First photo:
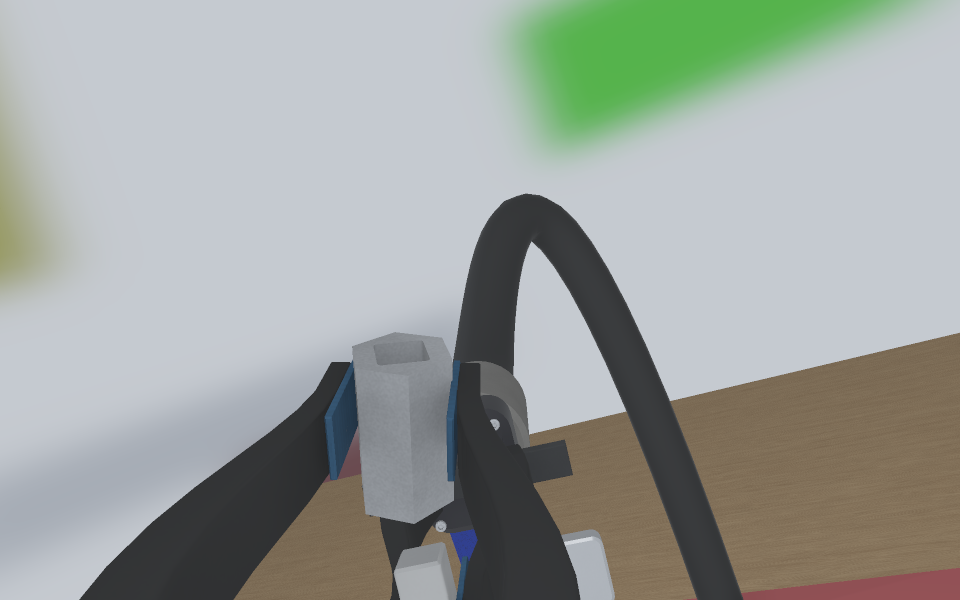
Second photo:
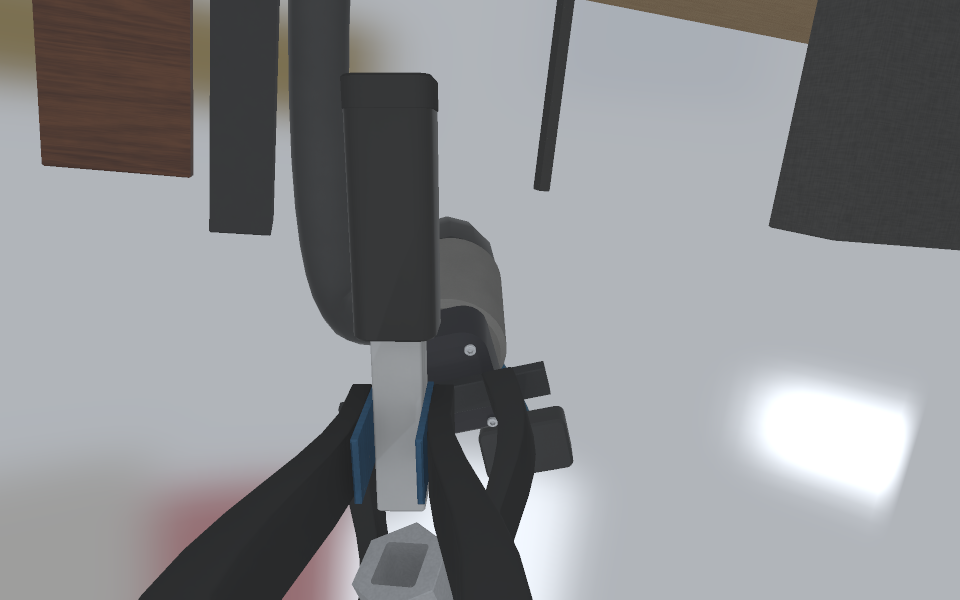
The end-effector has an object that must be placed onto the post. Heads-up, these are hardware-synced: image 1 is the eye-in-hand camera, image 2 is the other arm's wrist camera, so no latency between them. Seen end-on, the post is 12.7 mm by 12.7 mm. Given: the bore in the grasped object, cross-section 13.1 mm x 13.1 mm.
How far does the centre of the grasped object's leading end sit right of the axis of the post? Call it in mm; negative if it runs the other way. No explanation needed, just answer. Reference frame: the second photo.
-1.7

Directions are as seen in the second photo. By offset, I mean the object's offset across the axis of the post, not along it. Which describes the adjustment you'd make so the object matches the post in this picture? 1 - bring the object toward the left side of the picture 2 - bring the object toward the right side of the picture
2

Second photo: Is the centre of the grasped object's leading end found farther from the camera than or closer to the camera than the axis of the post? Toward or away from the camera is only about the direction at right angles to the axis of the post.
Closer

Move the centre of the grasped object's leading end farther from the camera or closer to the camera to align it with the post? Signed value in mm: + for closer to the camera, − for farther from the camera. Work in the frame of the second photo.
-5.9

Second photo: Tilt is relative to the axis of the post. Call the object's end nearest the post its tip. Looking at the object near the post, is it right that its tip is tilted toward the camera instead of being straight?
Yes

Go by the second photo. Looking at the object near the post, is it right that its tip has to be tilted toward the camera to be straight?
No

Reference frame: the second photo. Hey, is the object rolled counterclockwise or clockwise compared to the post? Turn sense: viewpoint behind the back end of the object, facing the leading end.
Counterclockwise
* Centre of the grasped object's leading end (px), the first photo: (407, 492)
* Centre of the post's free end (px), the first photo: (419, 555)
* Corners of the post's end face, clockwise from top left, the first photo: (403, 550), (441, 542), (436, 560), (395, 569)
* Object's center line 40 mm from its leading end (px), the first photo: (401, 361)
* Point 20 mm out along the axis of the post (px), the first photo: (402, 484)
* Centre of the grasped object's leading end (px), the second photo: (400, 563)
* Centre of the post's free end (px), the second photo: (404, 499)
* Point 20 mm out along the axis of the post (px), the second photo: (406, 563)
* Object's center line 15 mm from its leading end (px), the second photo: (416, 597)
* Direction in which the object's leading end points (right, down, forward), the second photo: [-0.24, -0.84, -0.49]
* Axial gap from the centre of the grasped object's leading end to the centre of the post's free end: 15.5 mm
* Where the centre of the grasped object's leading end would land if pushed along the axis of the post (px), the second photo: (398, 512)
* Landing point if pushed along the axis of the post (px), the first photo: (420, 545)

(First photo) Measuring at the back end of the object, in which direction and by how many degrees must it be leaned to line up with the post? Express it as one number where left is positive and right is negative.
+9°

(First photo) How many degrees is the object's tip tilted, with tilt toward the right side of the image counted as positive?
-9°
